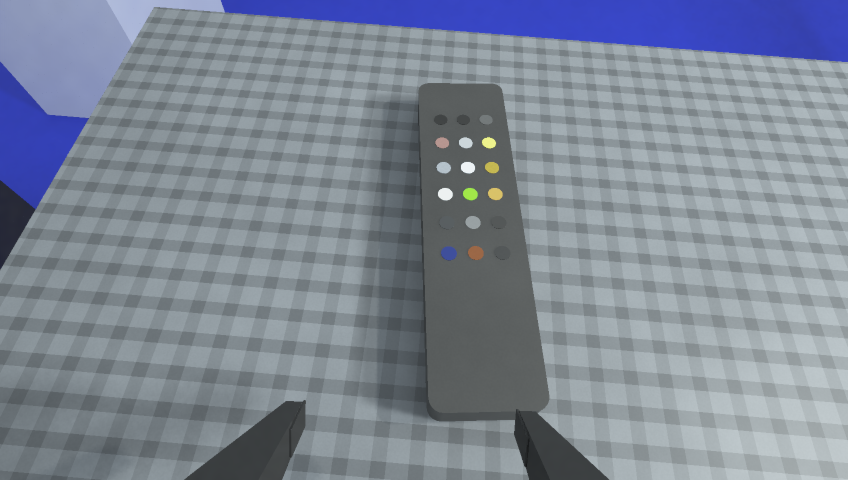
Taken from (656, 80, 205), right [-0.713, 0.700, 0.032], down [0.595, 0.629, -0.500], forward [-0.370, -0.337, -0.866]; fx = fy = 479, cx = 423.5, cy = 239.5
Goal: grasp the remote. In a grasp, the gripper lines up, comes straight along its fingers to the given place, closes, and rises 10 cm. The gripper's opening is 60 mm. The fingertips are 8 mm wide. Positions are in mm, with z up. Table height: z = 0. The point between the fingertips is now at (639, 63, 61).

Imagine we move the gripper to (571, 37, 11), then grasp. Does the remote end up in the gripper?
Yes.

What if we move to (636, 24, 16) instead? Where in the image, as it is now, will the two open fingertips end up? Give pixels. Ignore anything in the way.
(269, 356) and (421, 362)

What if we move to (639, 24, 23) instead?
(259, 353) and (416, 360)

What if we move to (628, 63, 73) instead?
(327, 377) and (547, 386)

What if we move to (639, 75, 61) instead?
(330, 443) and (545, 452)

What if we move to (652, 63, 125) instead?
(163, 399) and (539, 415)

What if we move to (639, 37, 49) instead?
(262, 359) and (446, 367)

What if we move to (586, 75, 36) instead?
(453, 345) and (617, 352)
